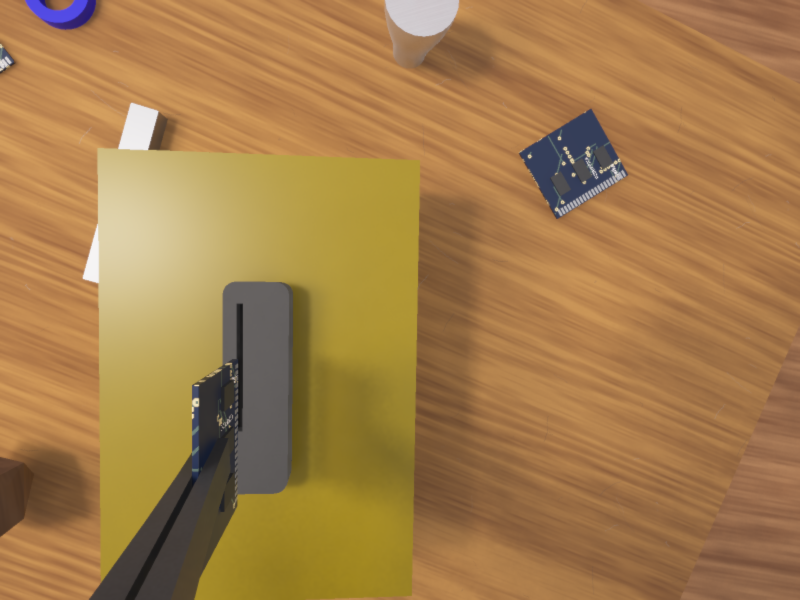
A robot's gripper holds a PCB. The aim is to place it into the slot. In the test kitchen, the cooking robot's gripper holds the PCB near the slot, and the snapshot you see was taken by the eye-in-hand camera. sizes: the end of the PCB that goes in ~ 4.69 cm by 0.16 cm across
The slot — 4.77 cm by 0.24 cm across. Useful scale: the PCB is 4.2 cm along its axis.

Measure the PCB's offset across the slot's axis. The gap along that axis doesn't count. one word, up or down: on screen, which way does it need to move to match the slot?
up
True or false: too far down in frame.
True
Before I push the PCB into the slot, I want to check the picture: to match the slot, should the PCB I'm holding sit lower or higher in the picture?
higher
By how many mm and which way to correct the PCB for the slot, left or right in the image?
4.9 mm left
